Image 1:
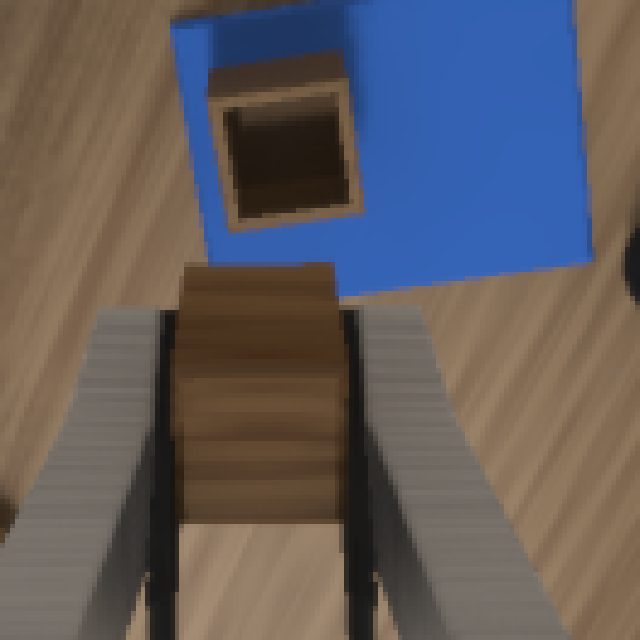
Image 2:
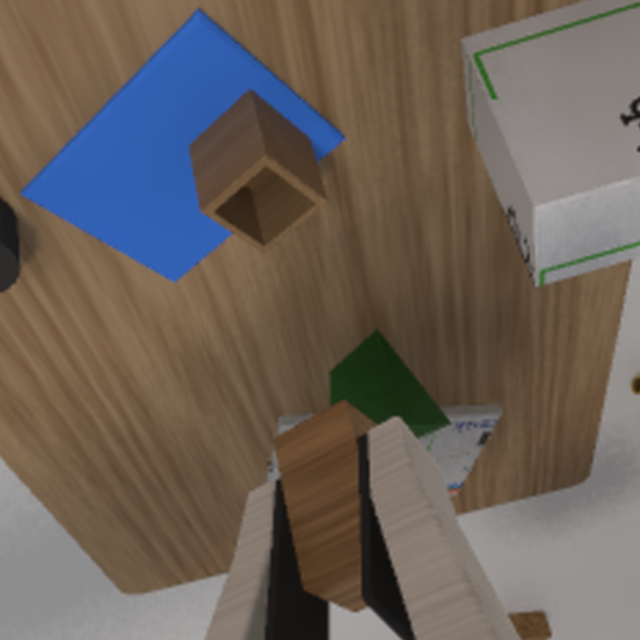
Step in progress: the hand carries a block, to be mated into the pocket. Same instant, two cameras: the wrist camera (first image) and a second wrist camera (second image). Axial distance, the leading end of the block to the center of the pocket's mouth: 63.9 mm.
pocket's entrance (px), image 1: (286, 157)
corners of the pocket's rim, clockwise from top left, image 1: (221, 109), (336, 92), (351, 204), (238, 220)
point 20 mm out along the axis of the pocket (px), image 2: (281, 275)
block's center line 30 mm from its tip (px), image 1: (260, 442)
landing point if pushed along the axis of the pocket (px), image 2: (271, 189)
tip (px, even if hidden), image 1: (259, 330)
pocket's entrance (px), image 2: (265, 208)
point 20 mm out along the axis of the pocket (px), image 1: (289, 193)
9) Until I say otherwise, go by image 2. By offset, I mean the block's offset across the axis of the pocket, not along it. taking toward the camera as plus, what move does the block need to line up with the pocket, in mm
-5 mm
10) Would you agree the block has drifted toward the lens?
Yes
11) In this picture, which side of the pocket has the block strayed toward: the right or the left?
It has strayed toward the right.
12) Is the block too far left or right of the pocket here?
right
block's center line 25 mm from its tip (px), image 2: (359, 553)
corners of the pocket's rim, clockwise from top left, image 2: (212, 212), (266, 165), (316, 204), (264, 246)
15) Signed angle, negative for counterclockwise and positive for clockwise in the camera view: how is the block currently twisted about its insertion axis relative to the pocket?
8°
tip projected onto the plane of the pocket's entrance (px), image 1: (258, 179)
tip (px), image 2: (330, 432)
